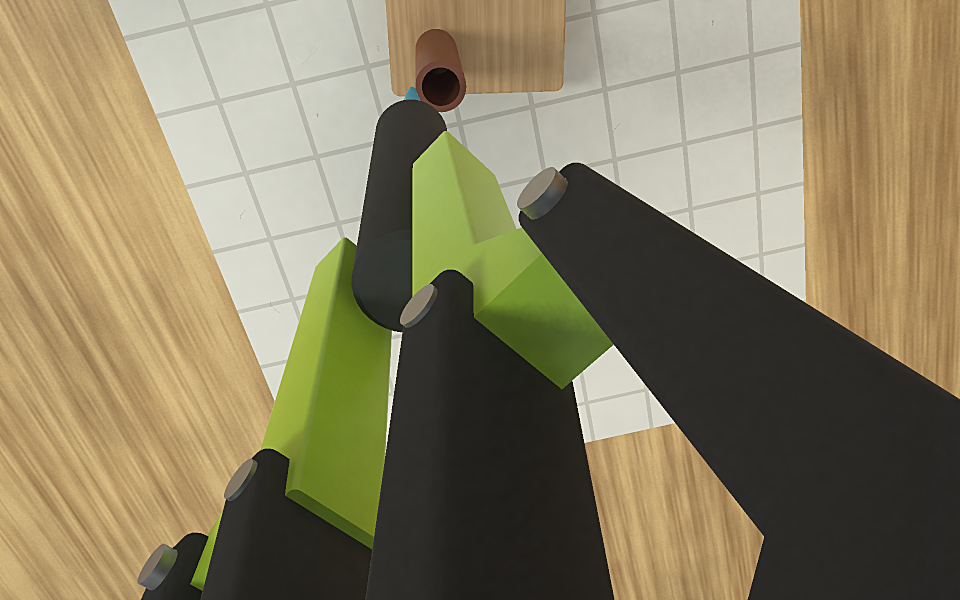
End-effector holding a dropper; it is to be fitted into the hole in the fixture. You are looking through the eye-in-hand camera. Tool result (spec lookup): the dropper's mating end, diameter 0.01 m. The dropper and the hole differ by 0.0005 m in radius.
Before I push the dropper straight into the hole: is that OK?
Not yet. Move the dropper 8 mm right. Then guide it straight in.
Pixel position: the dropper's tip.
[412, 90]
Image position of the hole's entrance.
[440, 86]
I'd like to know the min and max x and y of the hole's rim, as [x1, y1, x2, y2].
[421, 67, 459, 105]
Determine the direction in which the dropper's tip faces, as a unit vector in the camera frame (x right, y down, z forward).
[-0.08, -0.46, 0.88]
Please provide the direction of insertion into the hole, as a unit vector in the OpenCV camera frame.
[-0.08, -0.46, 0.88]
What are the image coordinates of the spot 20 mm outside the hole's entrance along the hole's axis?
[443, 103]
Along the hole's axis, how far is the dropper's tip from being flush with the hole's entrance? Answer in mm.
Hard to tell from nearly end-on: roughly 0 to 11 mm. A side view would help.
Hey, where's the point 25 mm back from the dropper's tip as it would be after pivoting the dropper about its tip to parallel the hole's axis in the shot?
[411, 112]
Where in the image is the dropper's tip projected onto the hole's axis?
[441, 91]
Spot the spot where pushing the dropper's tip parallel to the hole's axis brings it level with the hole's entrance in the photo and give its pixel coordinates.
[412, 85]
